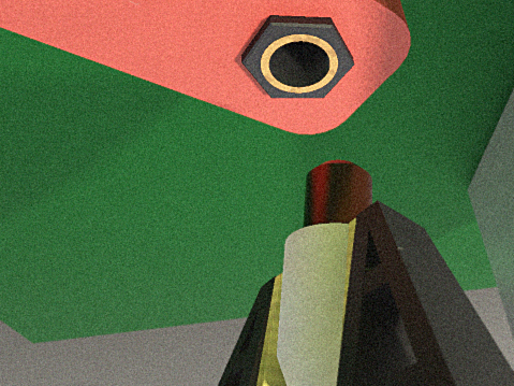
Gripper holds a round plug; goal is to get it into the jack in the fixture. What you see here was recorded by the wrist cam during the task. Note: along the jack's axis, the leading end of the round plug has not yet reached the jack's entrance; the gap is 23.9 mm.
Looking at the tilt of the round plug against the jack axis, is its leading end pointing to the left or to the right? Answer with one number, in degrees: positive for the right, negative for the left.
+9.0
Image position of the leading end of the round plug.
(339, 172)
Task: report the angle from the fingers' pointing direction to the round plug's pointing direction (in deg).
12.8
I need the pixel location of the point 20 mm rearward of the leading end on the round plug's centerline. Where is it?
(336, 281)
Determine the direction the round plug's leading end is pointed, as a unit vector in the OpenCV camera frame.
[-0.03, -0.88, 0.47]
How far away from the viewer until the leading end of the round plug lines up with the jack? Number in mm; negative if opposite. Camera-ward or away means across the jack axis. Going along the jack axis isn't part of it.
-3.0
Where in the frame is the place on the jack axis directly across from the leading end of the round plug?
(313, 165)
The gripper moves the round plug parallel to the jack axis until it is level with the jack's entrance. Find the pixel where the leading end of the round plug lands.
(323, 74)
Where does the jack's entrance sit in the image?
(299, 65)
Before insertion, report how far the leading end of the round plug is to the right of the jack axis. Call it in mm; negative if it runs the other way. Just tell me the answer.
+4.2
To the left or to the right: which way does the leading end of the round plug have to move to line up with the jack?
left
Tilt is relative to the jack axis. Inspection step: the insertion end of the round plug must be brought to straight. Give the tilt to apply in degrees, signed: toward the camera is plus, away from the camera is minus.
-2.9°
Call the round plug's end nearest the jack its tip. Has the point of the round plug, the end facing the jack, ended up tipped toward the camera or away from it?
Toward the camera
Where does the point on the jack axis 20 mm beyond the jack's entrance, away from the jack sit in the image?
(310, 147)
